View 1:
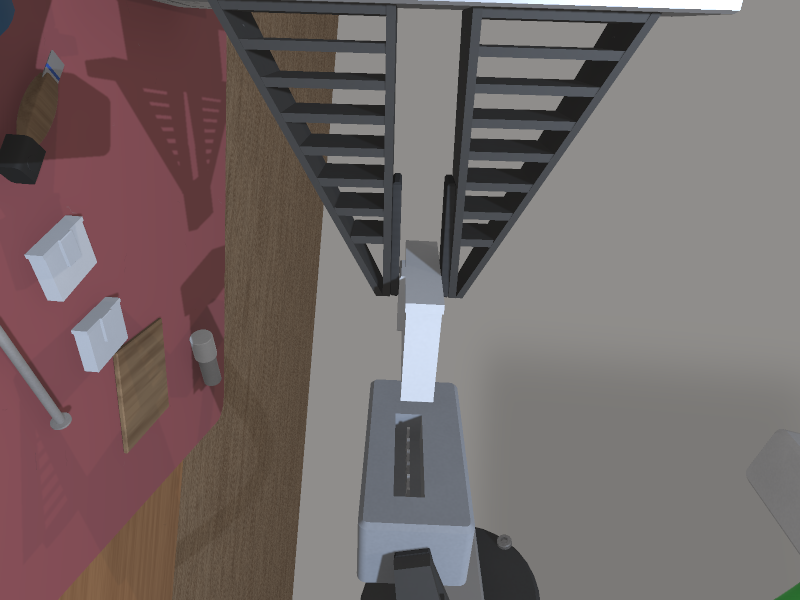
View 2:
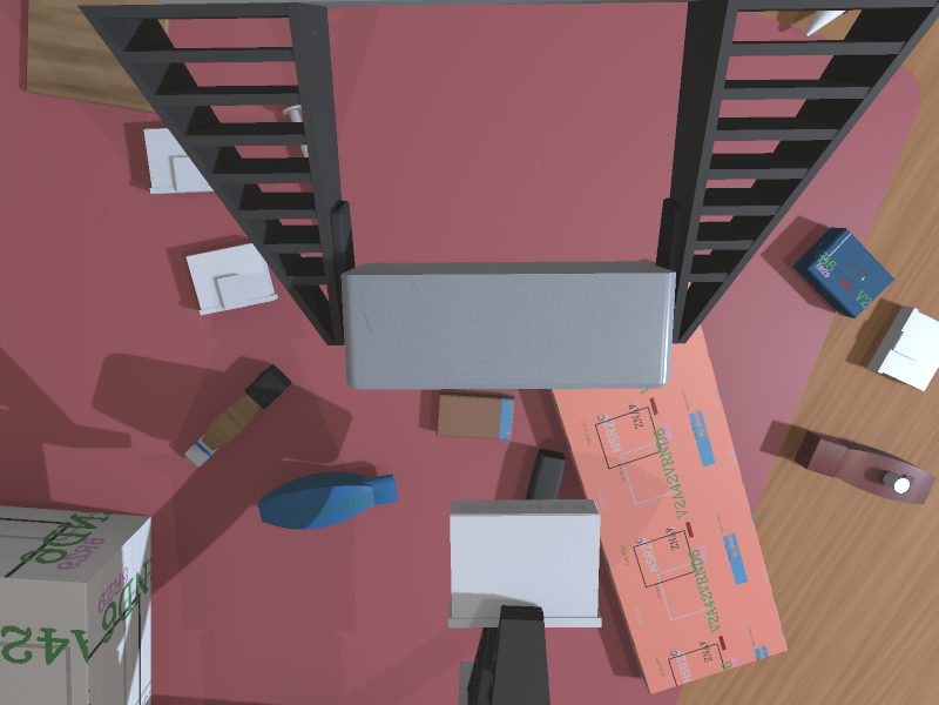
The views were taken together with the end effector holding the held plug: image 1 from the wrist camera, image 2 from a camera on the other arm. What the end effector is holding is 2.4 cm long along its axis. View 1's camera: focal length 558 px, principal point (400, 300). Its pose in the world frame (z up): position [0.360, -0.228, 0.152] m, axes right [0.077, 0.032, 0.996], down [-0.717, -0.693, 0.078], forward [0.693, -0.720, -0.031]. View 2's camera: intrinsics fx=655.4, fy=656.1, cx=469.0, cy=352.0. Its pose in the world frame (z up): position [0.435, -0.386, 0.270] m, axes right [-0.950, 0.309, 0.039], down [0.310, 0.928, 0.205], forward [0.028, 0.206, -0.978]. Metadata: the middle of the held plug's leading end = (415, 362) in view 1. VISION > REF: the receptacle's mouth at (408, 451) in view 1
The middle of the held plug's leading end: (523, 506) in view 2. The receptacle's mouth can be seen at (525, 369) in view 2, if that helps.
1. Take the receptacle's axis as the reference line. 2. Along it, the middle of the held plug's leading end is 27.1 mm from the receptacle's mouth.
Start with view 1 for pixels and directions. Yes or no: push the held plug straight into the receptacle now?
Yes. It's lined up and straight, so guide it straight in.
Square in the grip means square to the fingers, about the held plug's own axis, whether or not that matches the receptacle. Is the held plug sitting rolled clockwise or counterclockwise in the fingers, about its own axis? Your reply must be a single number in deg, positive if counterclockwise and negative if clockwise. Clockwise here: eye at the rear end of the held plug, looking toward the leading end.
0
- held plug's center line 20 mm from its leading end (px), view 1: (421, 284)
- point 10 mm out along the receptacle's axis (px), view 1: (411, 420)
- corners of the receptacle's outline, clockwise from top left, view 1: (395, 413), (421, 414), (424, 497), (393, 496)
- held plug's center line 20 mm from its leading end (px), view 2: (523, 600)
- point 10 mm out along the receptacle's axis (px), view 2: (524, 421)
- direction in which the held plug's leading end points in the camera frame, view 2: [-0.01, -0.98, -0.21]
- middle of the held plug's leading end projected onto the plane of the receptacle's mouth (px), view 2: (525, 369)
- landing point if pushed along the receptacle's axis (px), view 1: (408, 451)
